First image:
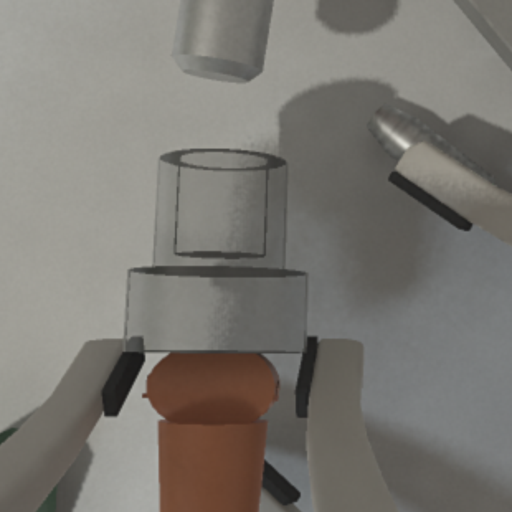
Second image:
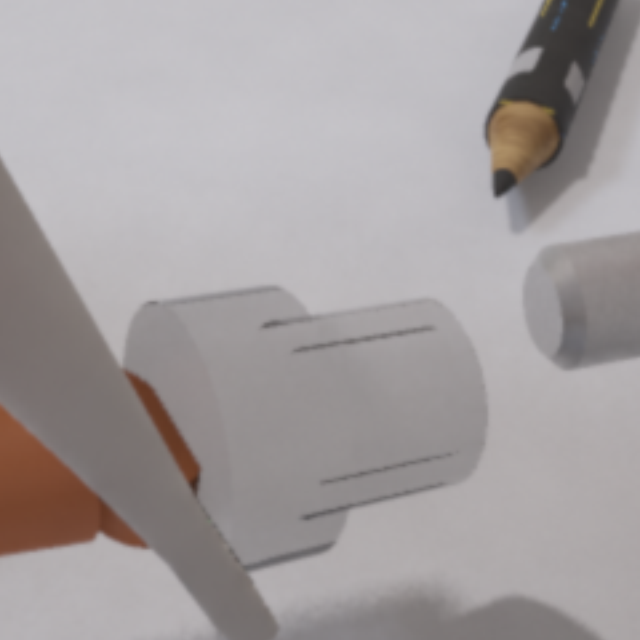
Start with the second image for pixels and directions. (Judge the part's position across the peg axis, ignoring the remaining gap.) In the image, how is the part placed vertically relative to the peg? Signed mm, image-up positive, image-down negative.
-6.9 mm
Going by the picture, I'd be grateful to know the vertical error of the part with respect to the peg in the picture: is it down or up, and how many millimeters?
Down, 6.9 mm
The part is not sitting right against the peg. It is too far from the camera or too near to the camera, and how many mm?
Too far from the camera, by 3.6 mm.
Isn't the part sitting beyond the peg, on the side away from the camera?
Yes
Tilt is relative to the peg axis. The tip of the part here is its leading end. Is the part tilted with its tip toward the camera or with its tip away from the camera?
It's tilted 11° with its tip away from the camera.
